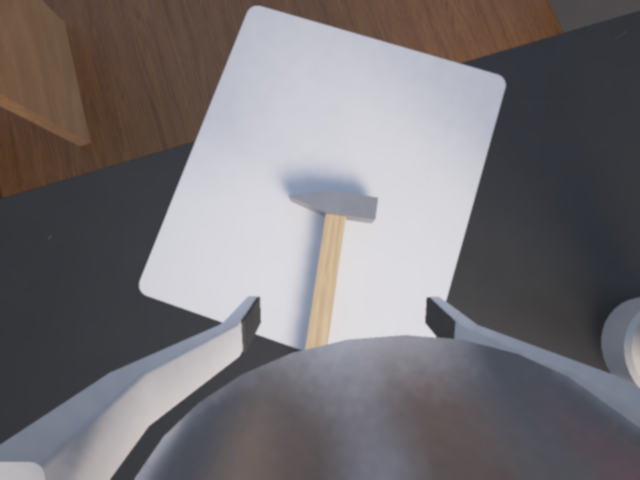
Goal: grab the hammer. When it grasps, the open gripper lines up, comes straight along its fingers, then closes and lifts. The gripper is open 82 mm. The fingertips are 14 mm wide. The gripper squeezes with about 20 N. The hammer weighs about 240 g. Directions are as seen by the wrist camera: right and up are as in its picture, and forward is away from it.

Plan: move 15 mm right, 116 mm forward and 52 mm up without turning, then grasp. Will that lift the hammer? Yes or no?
Yes

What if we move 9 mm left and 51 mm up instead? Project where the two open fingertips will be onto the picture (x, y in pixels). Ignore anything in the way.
(242, 208) and (406, 207)

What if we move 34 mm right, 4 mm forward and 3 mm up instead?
(327, 302) and (487, 302)

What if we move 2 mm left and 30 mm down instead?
(257, 368) and (422, 369)

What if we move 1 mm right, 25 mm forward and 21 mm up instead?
(272, 263) and (410, 263)
